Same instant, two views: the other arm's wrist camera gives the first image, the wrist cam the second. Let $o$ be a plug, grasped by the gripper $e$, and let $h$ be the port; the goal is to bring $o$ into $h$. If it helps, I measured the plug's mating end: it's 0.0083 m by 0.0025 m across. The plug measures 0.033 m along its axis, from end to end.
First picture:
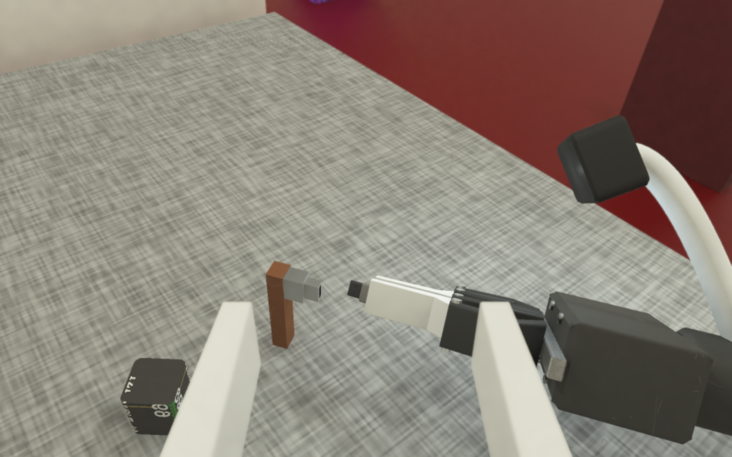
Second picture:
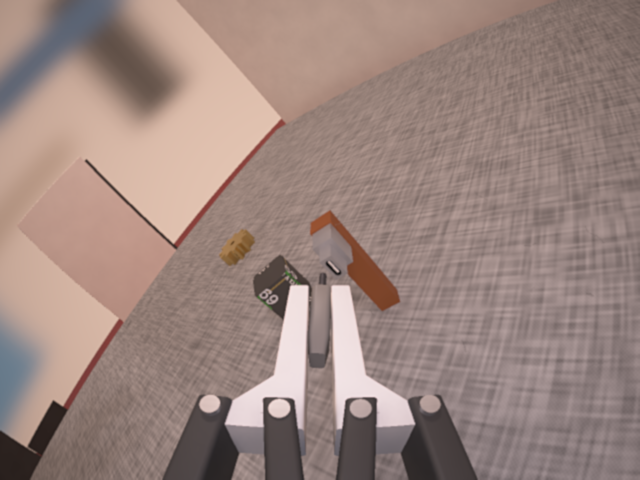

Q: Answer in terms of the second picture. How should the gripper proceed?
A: Tilt the plug's tail end 3 degrees to the right, pivoting on its tip. Twist it 37 degrees anticlockwise, as seen from its tail end. Move the plug 4.0 mm to the right and 7.2 mm away from the viewer. Then guide it straight in.
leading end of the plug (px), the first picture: (349, 287)
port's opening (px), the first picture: (320, 291)
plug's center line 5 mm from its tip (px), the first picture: (358, 290)
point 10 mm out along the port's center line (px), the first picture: (337, 296)
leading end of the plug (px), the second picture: (323, 281)
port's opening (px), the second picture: (333, 268)
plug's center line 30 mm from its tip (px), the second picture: (317, 352)
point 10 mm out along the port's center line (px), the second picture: (334, 285)
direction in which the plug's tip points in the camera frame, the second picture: [0.05, -0.57, 0.82]
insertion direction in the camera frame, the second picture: [-0.01, -0.56, 0.83]
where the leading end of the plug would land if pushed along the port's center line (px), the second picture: (322, 253)
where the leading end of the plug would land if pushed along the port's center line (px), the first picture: (320, 279)
